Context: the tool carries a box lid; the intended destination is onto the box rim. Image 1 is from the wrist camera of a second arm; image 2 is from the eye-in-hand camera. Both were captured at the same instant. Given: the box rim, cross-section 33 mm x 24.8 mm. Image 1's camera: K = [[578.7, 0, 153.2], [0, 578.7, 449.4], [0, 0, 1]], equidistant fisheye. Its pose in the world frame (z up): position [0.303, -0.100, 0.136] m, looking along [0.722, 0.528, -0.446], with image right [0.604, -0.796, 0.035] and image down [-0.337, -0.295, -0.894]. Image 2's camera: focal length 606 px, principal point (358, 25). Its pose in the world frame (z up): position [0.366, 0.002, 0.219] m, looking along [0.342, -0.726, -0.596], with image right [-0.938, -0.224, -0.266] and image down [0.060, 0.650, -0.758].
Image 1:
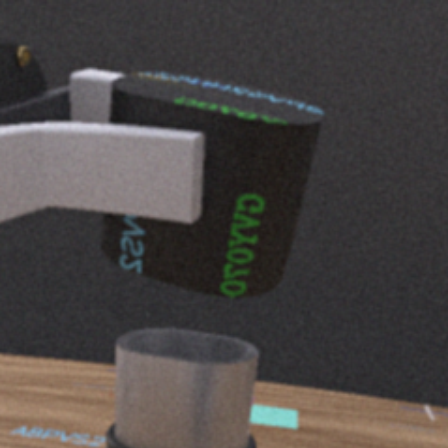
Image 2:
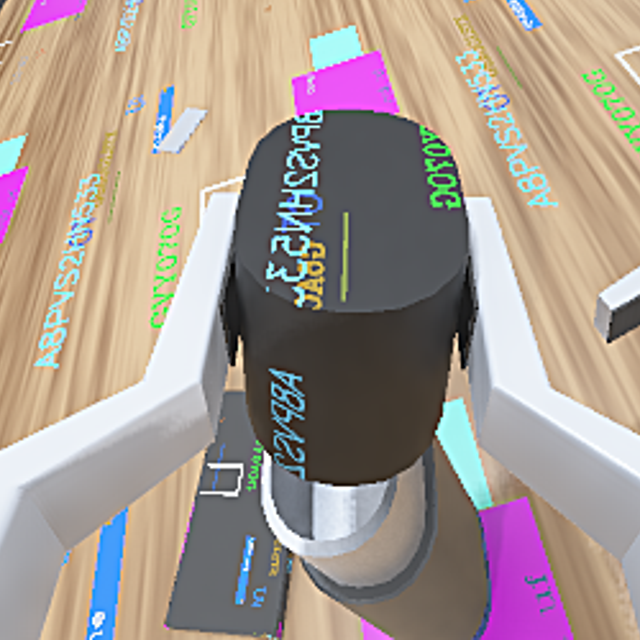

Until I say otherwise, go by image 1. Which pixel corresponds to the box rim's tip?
(186, 344)
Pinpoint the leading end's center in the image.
(193, 253)
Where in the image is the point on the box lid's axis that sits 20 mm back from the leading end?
(207, 162)
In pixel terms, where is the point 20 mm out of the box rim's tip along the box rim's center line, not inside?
(191, 259)
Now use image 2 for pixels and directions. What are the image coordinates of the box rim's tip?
(329, 436)
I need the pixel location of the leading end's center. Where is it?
(346, 353)
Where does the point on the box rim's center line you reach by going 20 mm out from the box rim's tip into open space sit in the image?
(293, 392)
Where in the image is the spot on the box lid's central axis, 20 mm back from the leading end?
(349, 263)
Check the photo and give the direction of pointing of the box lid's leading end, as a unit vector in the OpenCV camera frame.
[-0.03, 0.89, 0.45]
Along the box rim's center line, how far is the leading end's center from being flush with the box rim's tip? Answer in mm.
22.8 mm
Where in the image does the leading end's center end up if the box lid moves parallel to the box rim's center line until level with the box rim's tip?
(381, 407)
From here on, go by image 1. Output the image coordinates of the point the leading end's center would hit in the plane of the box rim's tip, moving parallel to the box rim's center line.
(187, 358)
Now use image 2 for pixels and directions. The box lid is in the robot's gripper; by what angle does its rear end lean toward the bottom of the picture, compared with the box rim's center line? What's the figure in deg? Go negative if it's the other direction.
-11.6
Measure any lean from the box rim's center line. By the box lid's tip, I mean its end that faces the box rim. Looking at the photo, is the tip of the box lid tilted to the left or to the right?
To the left.
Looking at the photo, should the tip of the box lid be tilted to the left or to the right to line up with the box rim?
To the right.
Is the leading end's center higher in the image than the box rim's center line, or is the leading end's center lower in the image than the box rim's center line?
Higher
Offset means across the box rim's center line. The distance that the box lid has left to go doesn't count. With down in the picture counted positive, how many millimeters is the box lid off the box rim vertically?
-3.8 mm
